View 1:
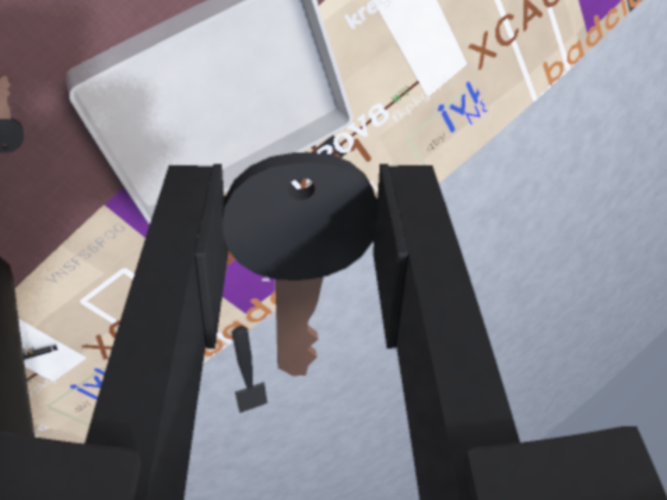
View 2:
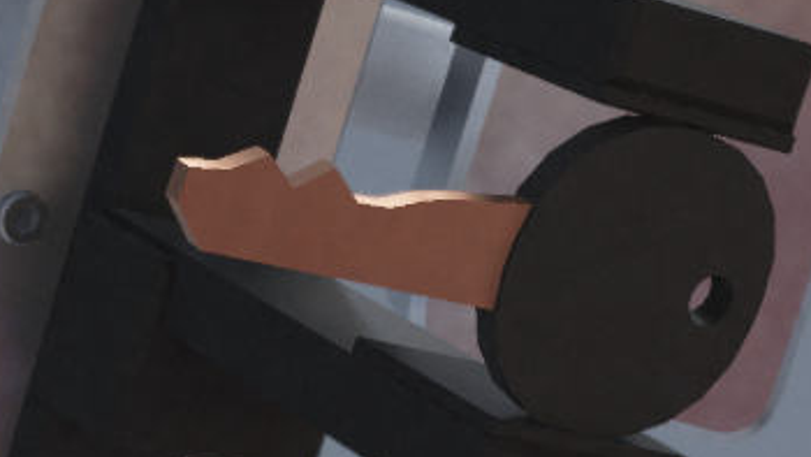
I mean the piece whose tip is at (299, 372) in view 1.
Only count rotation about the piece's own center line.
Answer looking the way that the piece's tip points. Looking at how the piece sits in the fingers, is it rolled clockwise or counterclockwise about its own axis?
counterclockwise

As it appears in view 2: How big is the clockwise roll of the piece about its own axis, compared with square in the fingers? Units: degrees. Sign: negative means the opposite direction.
5

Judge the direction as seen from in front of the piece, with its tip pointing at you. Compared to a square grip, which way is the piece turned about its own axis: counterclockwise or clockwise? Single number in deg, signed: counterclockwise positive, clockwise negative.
-5
